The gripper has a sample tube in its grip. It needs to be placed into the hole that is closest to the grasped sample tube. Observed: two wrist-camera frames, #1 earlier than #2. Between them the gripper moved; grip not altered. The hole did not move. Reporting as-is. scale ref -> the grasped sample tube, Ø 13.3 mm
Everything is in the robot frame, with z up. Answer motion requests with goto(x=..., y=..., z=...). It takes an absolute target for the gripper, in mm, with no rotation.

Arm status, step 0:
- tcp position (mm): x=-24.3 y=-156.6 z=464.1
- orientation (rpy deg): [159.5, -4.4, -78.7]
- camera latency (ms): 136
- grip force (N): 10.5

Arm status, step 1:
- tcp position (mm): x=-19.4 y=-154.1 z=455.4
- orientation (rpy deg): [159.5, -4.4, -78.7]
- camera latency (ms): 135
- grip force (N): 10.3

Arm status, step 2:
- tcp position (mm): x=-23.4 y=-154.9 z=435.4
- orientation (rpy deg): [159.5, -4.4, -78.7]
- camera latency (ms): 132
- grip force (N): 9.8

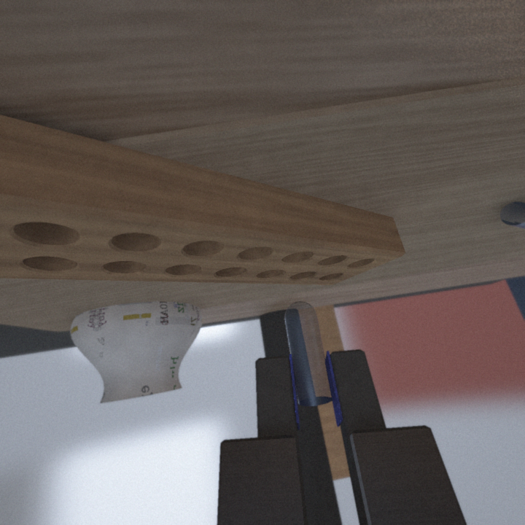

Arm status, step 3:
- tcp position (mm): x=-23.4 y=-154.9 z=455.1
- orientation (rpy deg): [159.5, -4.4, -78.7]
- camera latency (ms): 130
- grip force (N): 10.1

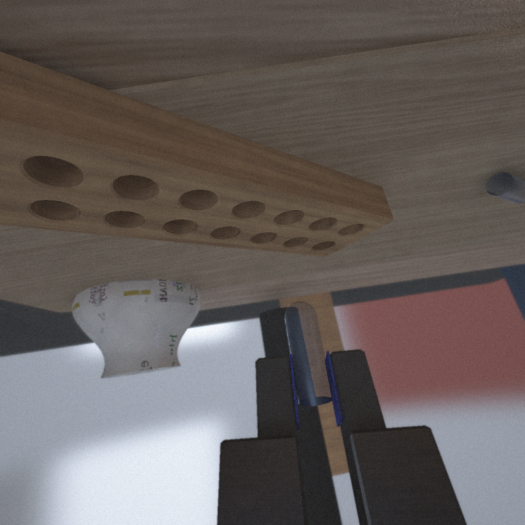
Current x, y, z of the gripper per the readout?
x=-23.4 y=-154.9 z=455.1

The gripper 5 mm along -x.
goto(x=-28.4, y=-154.9, z=455.1)

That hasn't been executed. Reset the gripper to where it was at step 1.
goto(x=-19.4, y=-154.1, z=455.4)
